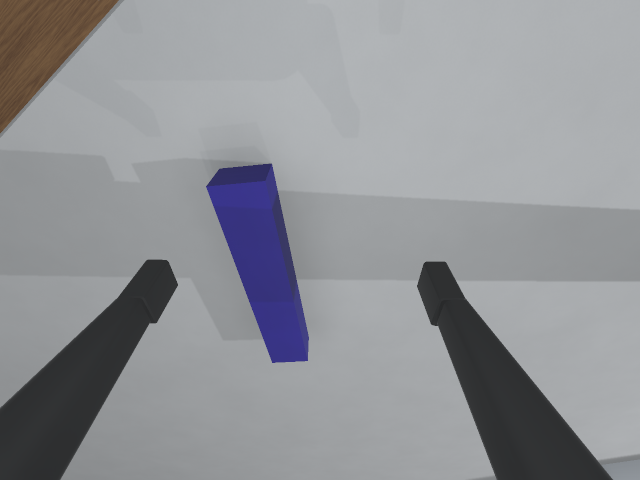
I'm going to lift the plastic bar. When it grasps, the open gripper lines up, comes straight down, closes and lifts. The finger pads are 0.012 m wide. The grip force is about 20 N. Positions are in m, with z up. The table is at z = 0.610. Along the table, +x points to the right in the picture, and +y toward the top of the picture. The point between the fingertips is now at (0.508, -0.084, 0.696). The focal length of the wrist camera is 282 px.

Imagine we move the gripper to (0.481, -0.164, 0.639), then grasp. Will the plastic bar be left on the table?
Yes.
